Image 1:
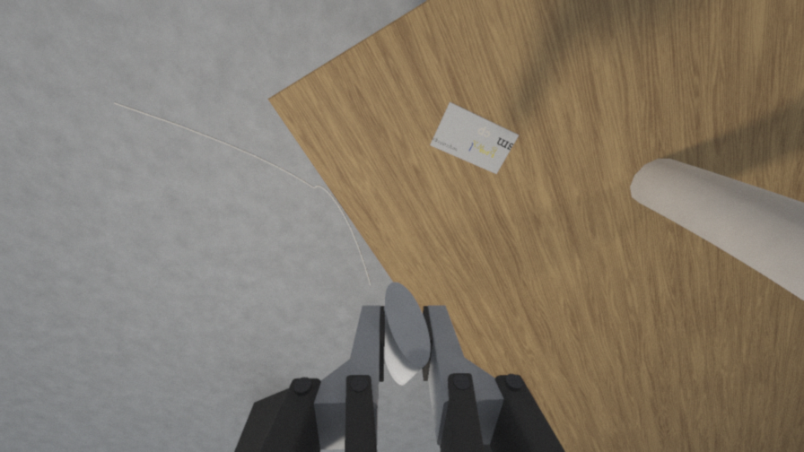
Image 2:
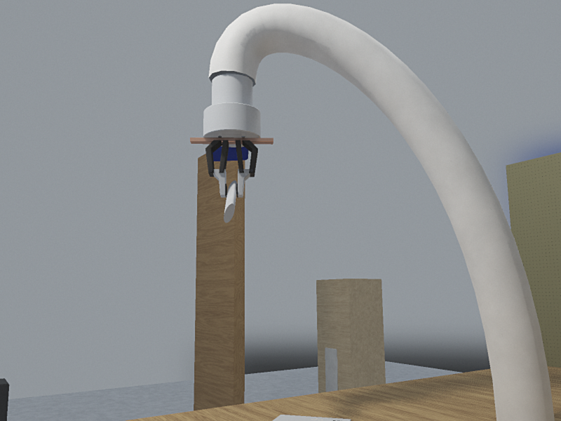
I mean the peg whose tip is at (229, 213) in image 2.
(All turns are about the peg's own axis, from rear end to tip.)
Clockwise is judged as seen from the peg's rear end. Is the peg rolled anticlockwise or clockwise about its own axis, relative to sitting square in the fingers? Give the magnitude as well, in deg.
20 degrees anticlockwise
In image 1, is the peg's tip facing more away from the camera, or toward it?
Away
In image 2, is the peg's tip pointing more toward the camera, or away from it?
Toward
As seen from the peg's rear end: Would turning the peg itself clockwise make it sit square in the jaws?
Yes
